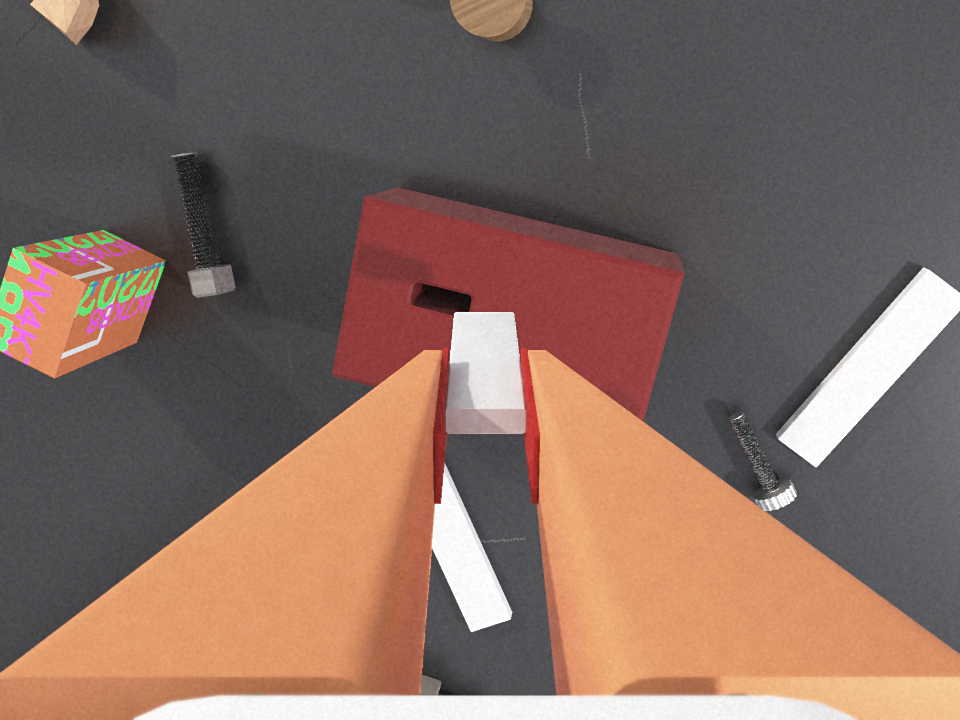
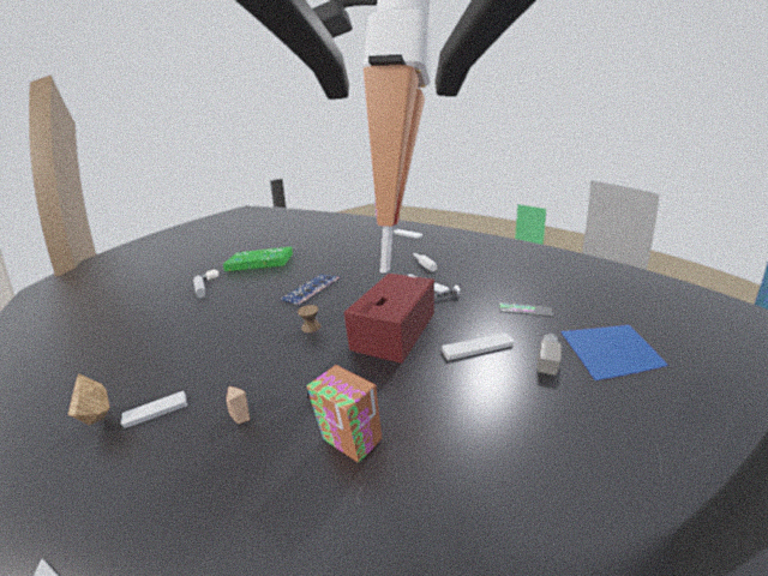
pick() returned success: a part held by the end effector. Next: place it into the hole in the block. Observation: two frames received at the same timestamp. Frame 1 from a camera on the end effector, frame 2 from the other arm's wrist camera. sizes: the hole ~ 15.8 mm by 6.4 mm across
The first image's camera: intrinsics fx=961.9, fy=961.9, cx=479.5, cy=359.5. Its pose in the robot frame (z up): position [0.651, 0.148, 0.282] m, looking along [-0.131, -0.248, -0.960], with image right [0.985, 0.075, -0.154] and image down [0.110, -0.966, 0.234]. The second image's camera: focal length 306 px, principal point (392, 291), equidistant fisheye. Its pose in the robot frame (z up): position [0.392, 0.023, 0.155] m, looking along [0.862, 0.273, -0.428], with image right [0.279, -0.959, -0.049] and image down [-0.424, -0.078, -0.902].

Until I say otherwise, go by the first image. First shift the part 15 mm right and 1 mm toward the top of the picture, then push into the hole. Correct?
Not yet. That move goes the wrong way. Swing the part's rear end 8.8° left and 4.9° toward the top of the picture, pivoting on its tip. Twist it 12.0° clockwise, as seen from its rear end. Shift the part 15 mm left and 1 mm toward the top of the picture. Then push it straight in.

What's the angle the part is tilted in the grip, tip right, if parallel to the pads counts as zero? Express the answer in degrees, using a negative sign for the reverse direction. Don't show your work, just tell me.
0.0
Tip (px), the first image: (484, 321)
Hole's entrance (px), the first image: (440, 300)
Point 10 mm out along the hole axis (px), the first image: (432, 307)
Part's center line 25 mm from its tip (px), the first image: (484, 354)
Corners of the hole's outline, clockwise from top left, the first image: (413, 281), (472, 296), (466, 319), (408, 305)
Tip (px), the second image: (385, 270)
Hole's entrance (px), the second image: (381, 300)
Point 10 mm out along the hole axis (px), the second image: (380, 290)
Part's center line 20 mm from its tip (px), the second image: (386, 247)
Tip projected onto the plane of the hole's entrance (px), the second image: (386, 293)
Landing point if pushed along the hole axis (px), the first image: (496, 305)
